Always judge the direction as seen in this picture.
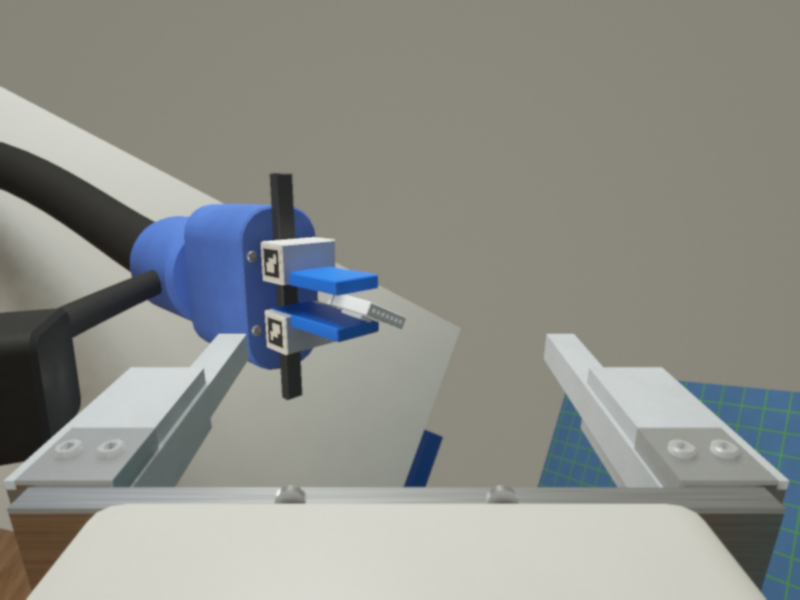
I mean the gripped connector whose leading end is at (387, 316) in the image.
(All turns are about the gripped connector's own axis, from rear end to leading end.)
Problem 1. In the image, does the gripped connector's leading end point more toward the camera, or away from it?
Toward
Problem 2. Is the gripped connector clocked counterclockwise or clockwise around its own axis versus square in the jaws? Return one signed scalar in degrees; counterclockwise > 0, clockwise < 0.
-26.4
